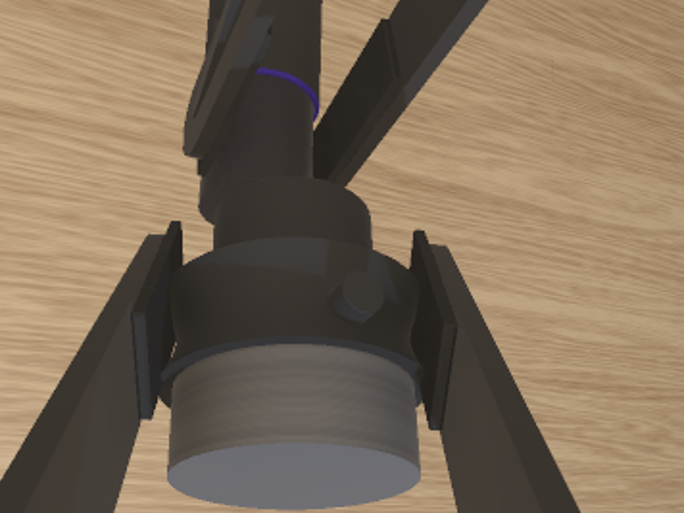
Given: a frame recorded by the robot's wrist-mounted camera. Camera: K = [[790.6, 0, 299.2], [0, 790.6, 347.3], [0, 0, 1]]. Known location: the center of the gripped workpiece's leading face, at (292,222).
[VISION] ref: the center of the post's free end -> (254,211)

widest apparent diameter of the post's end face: 112 px
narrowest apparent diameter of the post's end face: 54 px
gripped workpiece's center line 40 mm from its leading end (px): (293,442)
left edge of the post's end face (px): (198,207)
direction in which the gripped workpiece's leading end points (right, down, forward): [-0.01, -0.91, 0.41]
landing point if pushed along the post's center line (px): (295,157)
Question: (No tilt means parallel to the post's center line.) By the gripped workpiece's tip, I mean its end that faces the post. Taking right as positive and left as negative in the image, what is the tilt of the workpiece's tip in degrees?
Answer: -2°
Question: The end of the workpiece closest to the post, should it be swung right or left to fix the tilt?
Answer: It should be swung right.
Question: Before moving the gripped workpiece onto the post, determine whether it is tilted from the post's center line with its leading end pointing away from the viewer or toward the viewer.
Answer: away
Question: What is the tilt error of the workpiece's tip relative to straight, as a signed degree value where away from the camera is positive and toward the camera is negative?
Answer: +6°
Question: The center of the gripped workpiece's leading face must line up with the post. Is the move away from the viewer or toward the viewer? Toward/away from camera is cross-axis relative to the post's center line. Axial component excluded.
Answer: away
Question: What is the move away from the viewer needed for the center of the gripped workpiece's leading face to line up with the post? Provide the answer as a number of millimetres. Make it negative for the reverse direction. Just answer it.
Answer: 21
